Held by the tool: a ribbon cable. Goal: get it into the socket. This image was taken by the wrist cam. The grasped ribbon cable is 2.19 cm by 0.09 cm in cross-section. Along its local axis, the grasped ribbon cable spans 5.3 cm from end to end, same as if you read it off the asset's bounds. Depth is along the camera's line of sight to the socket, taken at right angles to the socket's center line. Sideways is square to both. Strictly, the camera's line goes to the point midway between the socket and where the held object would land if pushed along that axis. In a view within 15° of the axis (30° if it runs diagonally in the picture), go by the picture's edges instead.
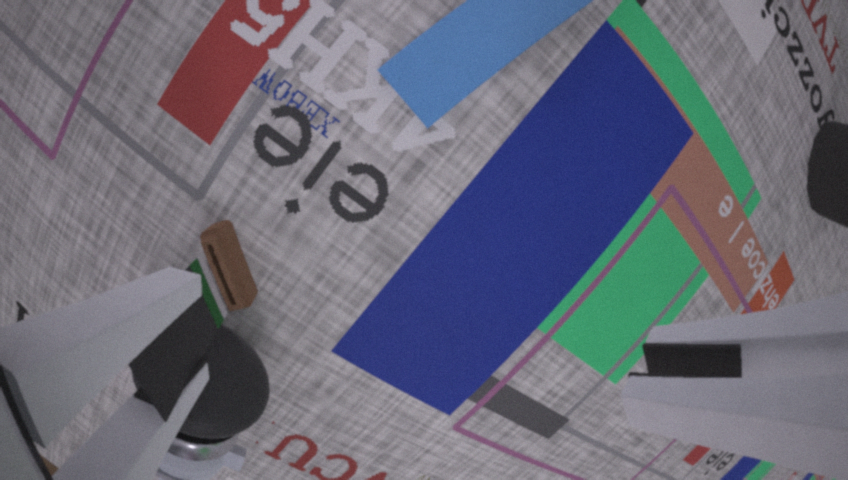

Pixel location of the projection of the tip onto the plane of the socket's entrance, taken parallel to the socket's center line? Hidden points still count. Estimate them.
(220, 276)
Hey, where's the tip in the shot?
(213, 284)
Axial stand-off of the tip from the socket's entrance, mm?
6.6 mm
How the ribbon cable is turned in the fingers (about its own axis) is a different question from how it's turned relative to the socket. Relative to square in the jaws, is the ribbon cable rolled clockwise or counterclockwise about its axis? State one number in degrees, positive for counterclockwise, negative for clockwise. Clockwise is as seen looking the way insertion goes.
+23
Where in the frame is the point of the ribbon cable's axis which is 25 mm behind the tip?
(184, 323)
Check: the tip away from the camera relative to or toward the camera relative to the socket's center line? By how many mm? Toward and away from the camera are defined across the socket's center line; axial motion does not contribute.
Away, 0.4 mm
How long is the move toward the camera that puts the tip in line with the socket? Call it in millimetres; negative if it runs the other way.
+0.4
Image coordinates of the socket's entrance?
(221, 276)
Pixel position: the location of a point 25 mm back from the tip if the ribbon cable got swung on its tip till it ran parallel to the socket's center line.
(184, 323)
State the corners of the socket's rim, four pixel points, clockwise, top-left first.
(206, 245), (211, 244), (236, 304), (231, 306)
